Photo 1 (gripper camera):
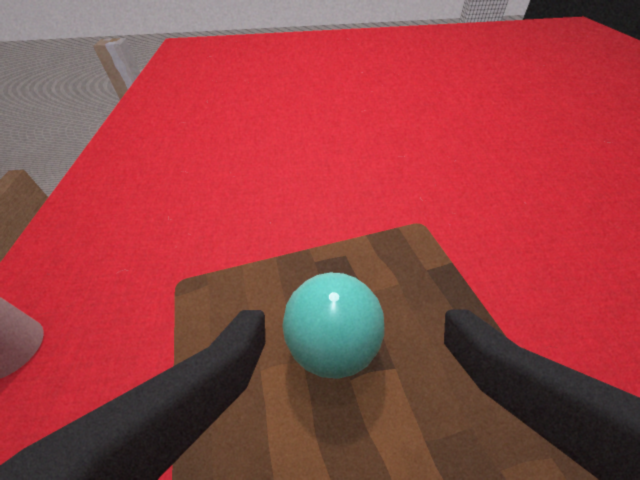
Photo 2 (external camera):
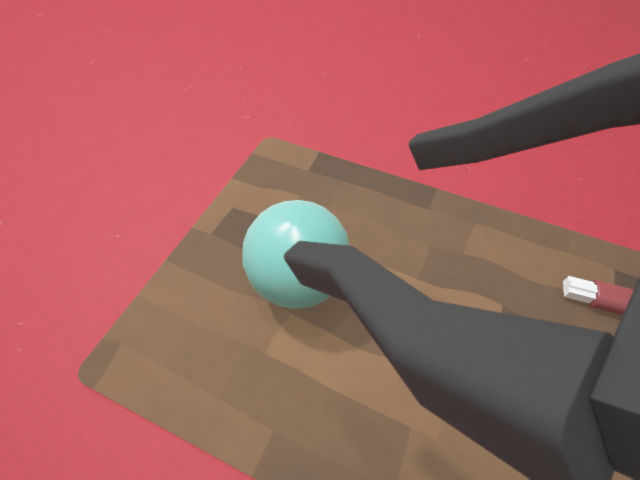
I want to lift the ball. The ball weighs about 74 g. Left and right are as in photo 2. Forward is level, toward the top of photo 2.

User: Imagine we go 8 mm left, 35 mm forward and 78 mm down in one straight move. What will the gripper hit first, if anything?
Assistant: The ball
